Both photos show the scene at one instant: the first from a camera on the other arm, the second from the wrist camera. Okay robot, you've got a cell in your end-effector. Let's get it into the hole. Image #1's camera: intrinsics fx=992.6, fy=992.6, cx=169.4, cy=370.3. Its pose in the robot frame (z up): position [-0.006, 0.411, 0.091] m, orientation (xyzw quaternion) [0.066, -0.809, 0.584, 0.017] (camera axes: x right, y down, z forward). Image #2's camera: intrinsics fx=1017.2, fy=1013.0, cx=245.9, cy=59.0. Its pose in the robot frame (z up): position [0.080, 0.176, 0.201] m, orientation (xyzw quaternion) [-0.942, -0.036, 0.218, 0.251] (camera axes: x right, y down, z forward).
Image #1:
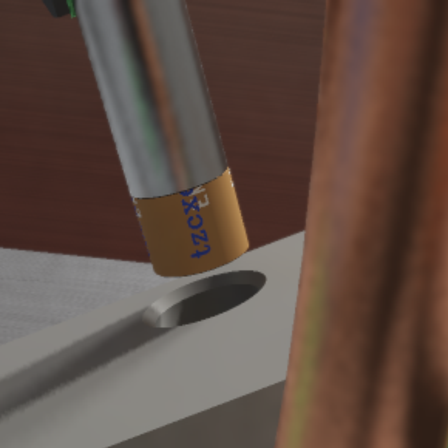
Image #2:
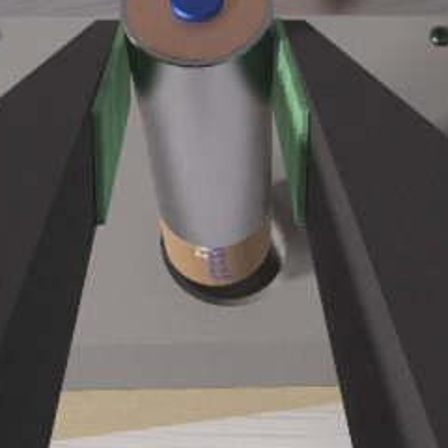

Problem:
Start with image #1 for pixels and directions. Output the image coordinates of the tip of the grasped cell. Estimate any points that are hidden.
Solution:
(201, 258)
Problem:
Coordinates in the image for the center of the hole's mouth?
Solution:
(203, 297)
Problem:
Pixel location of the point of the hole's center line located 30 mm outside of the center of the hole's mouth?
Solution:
(149, 144)
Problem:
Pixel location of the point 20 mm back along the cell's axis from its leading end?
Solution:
(172, 155)
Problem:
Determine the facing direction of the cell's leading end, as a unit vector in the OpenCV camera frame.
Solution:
[0.27, 0.88, 0.39]
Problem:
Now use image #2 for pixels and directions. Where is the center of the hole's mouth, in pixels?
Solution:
(229, 240)
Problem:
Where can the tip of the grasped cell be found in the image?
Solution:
(218, 236)
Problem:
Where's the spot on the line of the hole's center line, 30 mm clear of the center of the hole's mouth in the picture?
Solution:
(234, 163)
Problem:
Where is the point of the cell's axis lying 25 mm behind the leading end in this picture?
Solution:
(211, 165)
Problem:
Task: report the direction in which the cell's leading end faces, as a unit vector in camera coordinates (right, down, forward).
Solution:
[0.02, 0.57, 0.82]
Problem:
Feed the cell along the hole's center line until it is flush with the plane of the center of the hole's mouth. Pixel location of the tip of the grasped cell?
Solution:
(217, 250)
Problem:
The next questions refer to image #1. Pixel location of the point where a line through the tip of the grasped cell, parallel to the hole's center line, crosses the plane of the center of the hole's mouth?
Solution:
(212, 291)
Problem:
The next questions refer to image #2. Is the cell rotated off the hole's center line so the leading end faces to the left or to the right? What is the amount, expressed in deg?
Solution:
3° right
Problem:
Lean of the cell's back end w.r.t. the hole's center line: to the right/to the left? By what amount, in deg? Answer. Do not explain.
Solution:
3° left
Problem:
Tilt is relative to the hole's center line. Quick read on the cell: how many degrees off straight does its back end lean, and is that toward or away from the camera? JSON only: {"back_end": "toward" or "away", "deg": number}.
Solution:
{"back_end": "away", "deg": 2}
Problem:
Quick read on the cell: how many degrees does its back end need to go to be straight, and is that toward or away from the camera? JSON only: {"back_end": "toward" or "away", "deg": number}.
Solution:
{"back_end": "toward", "deg": 2}
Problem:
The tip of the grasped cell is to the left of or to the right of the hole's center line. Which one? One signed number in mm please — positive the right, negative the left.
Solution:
-2.0
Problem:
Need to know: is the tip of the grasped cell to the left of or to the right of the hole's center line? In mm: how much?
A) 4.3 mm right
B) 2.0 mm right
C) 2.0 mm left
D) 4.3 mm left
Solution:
C
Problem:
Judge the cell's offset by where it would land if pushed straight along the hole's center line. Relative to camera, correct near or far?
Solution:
Far
